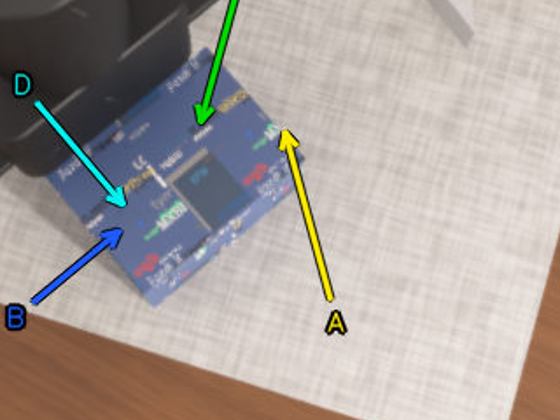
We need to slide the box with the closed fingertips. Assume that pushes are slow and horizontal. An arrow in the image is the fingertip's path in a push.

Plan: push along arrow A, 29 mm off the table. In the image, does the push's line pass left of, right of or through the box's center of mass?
Right of it

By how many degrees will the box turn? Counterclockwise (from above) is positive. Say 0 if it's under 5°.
29
